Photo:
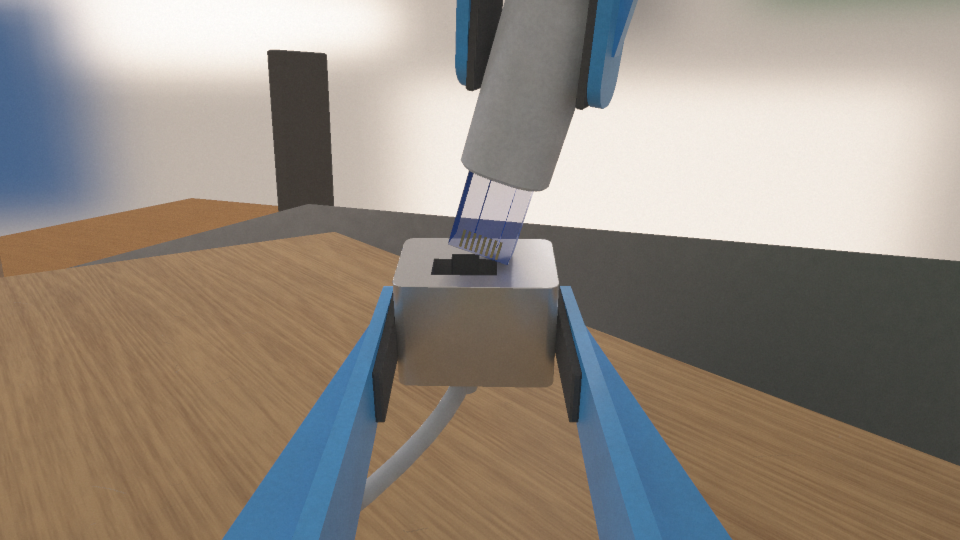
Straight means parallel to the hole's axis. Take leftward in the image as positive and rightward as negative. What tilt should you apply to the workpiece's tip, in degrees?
-15.9°
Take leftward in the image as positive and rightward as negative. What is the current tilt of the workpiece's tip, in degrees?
15.9°
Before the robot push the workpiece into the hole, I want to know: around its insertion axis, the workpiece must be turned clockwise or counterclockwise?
Counterclockwise
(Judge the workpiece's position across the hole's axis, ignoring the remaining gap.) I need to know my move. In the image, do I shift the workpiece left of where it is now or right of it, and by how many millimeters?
Left of it, 3.0 mm
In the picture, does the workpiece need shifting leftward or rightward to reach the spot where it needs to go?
It needs shifting leftward.
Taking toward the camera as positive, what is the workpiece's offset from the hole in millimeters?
-3.6 mm
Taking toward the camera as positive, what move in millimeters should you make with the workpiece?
3.6 mm
